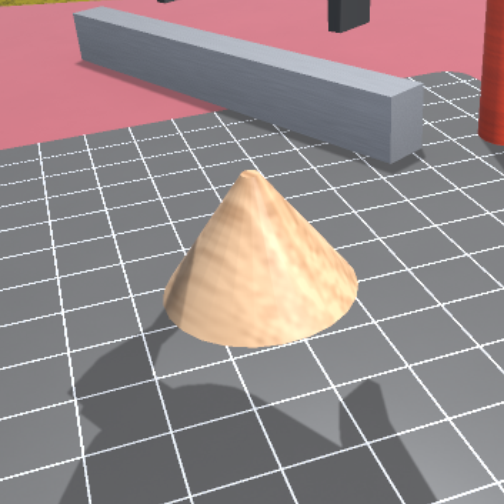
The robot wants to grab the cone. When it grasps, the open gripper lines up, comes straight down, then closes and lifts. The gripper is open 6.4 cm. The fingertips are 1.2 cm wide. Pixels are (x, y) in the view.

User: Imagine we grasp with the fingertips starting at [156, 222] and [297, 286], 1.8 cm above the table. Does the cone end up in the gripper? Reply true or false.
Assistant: false
